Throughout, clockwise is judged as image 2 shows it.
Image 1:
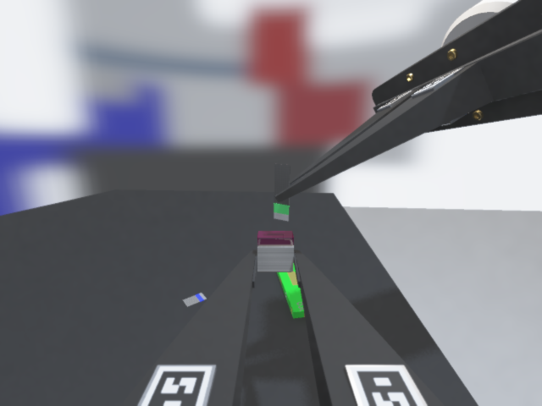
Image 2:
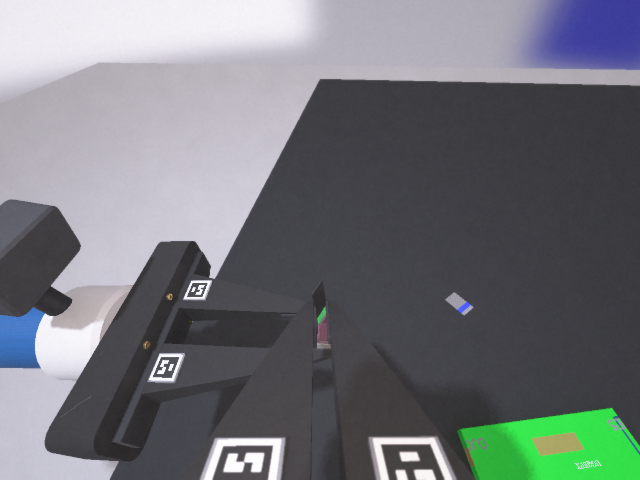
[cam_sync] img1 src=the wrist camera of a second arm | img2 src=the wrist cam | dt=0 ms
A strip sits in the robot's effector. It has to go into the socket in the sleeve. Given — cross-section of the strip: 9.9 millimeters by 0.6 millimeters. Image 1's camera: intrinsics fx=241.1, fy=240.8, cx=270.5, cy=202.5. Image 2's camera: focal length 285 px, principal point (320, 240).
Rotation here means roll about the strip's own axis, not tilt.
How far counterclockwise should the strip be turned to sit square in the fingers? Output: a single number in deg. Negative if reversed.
+32
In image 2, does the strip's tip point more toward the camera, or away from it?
away
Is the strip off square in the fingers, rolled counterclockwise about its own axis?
no
